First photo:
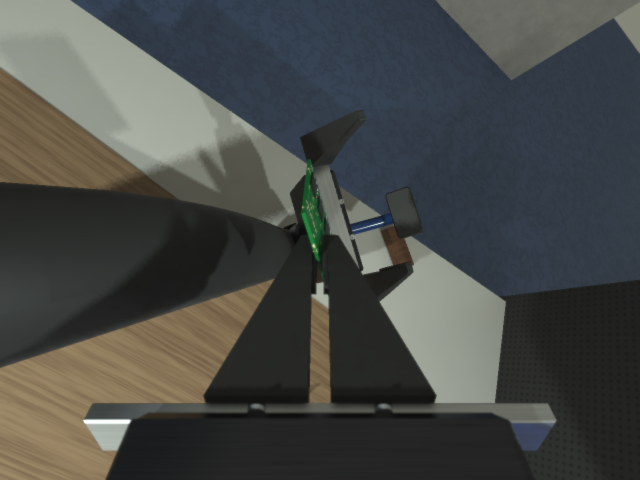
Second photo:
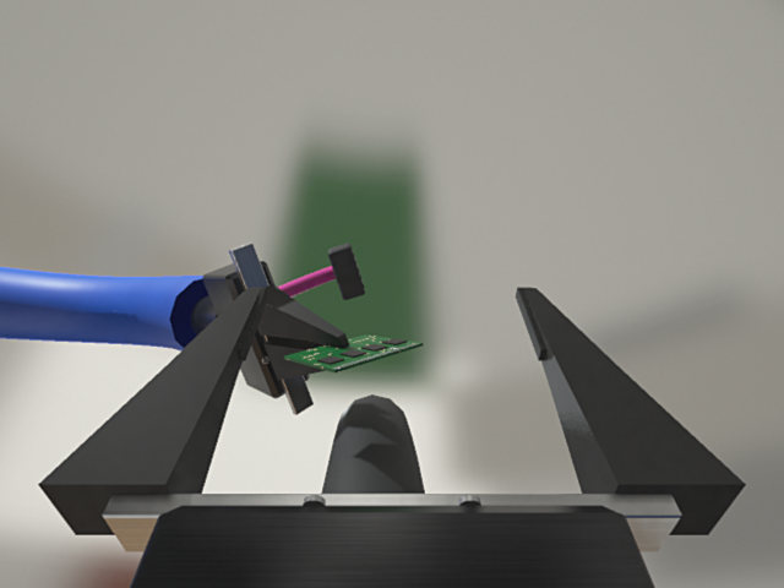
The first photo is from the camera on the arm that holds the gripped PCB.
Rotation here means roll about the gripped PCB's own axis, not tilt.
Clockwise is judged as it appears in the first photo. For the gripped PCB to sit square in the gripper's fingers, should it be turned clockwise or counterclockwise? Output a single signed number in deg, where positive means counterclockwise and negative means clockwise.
-14

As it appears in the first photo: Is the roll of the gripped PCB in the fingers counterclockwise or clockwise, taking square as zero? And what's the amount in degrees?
Counterclockwise, 14°
